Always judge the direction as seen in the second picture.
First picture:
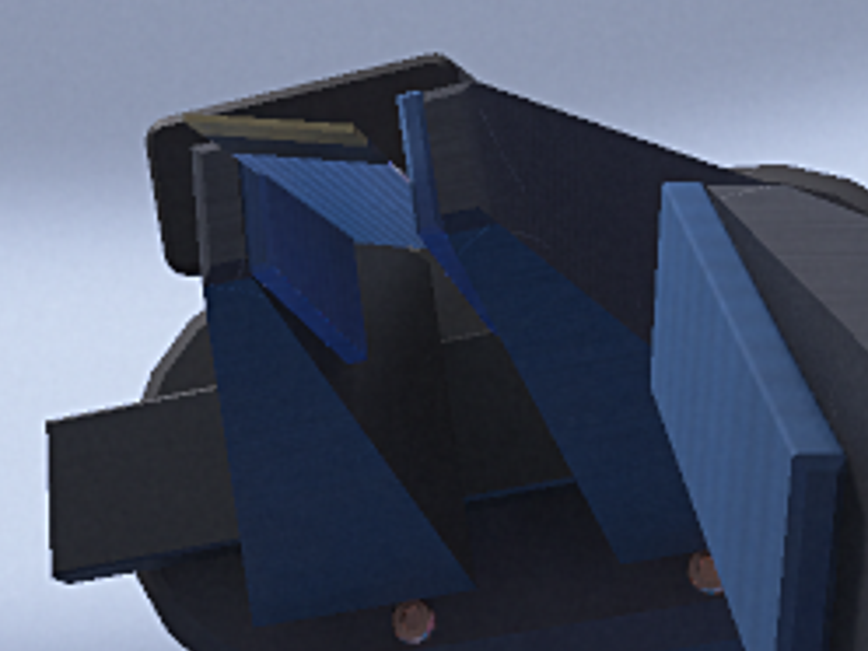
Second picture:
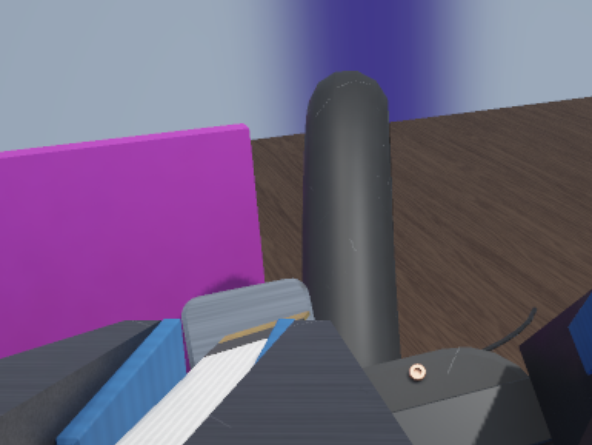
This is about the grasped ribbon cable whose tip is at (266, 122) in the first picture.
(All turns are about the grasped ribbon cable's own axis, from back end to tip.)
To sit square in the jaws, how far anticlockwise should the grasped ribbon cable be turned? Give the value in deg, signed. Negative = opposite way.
-17
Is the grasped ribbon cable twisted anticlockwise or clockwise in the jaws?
anticlockwise
